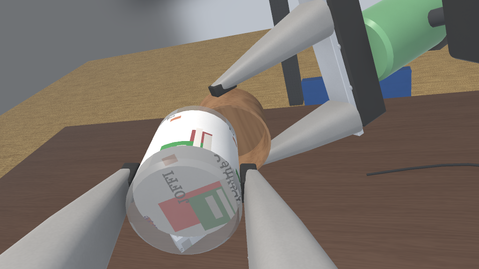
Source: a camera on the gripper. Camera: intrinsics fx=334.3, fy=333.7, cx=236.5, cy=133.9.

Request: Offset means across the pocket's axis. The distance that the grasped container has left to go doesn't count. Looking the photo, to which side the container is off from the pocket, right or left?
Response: Left
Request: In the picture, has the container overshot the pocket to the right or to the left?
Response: It has overshot to the left.
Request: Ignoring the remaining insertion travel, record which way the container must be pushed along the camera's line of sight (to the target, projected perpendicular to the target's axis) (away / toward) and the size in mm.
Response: Away, 9.4 mm
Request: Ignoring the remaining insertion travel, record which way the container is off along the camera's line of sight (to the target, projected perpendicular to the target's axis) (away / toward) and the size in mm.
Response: Toward, 9.4 mm
